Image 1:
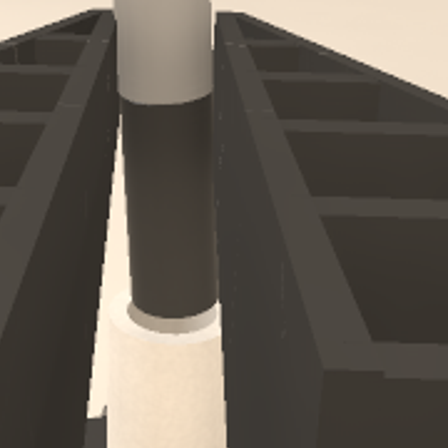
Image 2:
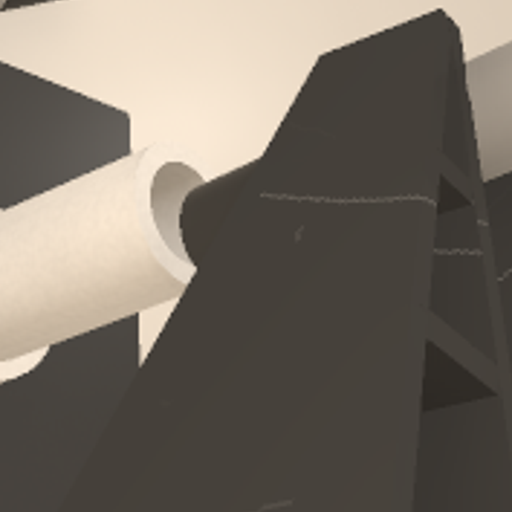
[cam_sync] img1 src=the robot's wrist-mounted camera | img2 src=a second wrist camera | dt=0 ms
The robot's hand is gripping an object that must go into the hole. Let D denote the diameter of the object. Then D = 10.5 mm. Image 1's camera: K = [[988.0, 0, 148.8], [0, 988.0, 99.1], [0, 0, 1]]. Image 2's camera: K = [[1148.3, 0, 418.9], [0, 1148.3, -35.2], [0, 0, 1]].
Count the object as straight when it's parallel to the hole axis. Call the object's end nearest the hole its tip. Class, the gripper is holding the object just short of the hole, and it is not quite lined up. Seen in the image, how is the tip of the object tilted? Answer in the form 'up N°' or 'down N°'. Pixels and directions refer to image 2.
down 2°
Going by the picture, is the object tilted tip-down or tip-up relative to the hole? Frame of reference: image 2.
tip-down
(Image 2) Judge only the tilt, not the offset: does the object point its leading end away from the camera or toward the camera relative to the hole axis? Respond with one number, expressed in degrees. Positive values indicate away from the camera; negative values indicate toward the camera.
4
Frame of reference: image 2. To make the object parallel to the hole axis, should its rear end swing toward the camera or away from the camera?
away
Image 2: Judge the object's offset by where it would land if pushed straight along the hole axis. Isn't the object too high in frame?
No
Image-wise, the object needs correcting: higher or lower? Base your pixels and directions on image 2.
Higher
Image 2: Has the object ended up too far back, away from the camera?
No
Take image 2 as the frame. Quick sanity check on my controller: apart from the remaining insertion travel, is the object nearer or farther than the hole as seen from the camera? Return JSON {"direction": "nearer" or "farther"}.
{"direction": "nearer"}
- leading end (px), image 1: (175,298)
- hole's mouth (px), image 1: (172,310)
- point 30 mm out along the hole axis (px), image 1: (179,78)
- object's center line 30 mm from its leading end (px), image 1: (164,56)
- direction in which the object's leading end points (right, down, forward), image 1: [0.05, 0.95, 0.32]
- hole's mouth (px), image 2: (186,212)
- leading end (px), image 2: (213,235)
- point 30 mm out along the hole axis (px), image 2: (428,113)
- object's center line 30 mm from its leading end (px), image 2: (456,130)
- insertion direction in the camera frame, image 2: [-0.85, 0.39, 0.35]
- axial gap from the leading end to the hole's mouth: 4.0 mm
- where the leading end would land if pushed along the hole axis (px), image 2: (183,247)
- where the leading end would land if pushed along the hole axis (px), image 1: (174,328)
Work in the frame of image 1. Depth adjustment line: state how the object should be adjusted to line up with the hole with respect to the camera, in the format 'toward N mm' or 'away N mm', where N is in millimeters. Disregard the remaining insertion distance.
away 4.2 mm
